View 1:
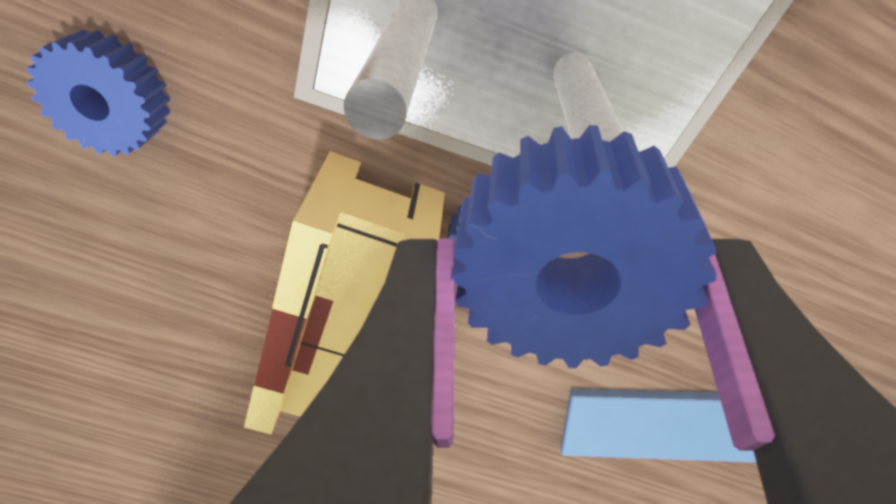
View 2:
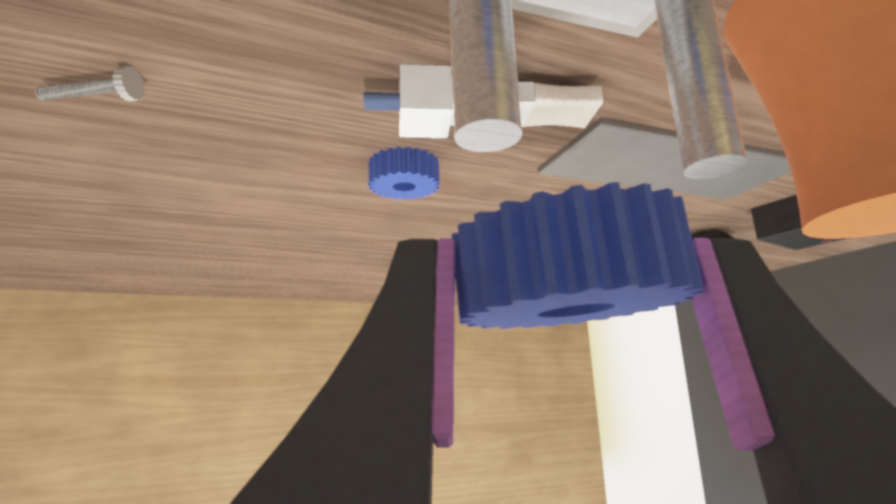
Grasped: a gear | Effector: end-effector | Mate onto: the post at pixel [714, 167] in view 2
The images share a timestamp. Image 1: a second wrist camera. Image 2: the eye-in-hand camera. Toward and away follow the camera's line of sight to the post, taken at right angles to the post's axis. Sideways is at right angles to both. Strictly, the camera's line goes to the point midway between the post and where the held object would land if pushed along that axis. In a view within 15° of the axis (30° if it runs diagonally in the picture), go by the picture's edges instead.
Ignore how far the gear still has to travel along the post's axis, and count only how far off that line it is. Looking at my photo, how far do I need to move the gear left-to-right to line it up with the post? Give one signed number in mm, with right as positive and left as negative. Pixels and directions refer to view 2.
+21 mm
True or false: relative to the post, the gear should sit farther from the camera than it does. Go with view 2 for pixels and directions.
True
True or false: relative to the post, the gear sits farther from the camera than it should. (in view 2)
False
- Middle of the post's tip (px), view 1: (374, 110)
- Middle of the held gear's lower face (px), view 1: (570, 229)
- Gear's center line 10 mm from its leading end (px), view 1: (577, 279)
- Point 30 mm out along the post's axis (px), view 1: (320, 234)
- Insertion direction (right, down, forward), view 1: [0.06, -0.62, 0.78]
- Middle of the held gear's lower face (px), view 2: (562, 228)
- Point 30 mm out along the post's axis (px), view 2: (751, 359)
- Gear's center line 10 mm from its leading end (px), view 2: (574, 302)
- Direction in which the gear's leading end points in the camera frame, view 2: [-0.09, -0.96, 0.27]
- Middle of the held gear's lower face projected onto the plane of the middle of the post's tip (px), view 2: (554, 142)
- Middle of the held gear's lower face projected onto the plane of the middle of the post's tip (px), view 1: (560, 181)
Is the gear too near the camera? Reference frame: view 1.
No
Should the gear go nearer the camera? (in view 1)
Yes
